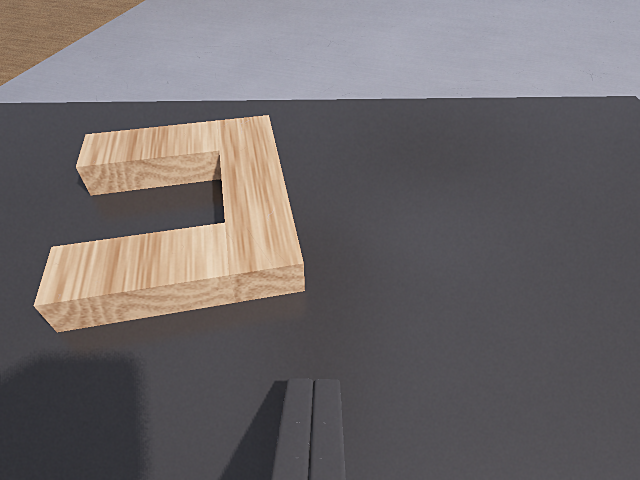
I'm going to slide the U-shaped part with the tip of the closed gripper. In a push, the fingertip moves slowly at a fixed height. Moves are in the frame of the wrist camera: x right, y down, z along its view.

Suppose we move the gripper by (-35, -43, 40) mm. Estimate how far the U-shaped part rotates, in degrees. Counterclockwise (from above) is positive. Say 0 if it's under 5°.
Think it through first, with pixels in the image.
The push goes from (313, 399) to (223, 248).
In the image, it goes mostly up.
The center of mass is at (198, 201). Projected to the push's height, it's at (199, 205).
The push's line passes through the center of mass.
Pushing up, through the center of mass, slides it with almost no turn.
Answer: 0
